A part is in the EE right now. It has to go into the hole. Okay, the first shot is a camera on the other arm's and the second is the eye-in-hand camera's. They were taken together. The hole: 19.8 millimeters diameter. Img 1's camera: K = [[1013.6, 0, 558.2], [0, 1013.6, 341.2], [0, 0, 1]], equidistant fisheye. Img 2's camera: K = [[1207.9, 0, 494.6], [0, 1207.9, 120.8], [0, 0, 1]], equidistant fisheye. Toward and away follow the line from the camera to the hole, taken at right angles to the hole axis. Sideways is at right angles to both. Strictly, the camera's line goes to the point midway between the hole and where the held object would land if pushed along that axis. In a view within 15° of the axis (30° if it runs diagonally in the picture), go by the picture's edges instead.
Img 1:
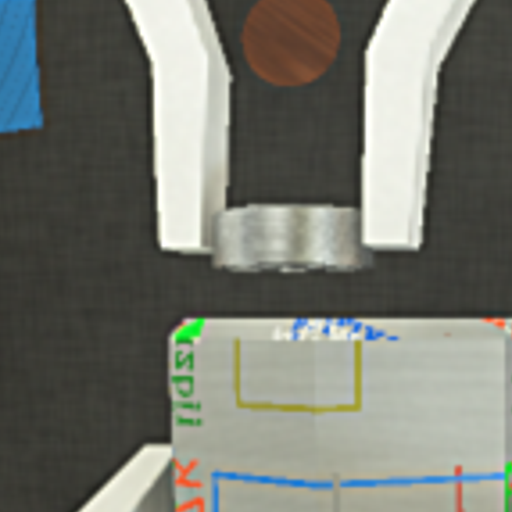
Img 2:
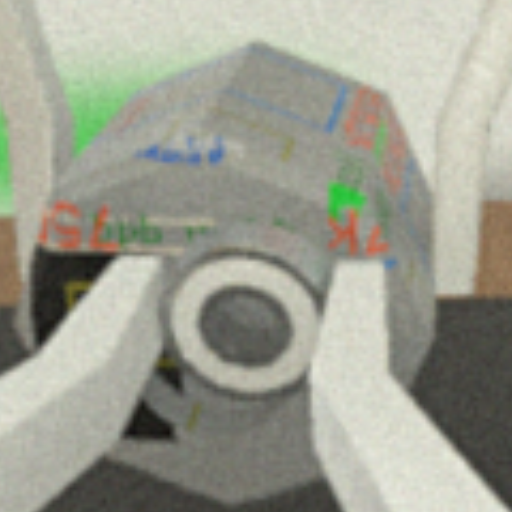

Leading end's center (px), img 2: [255, 299]
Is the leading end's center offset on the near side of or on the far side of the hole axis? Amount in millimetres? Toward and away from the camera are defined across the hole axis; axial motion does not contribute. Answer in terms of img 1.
10.3 mm to the near side
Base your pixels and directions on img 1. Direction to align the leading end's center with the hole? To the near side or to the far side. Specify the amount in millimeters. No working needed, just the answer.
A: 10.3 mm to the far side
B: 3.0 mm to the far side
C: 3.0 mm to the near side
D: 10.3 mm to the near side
A
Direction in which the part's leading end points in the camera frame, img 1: [0.00, 1.00, 0.02]
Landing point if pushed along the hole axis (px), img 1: [292, 318]
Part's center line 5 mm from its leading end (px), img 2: [247, 321]
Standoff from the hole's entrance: 5.9 mm
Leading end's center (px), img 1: [292, 268]
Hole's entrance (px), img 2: [208, 367]
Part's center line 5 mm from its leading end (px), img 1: [293, 225]
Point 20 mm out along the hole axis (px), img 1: [376, 161]
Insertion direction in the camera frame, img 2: [-0.01, -0.32, 0.95]
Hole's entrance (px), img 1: [375, 318]
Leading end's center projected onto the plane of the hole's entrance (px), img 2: [263, 276]
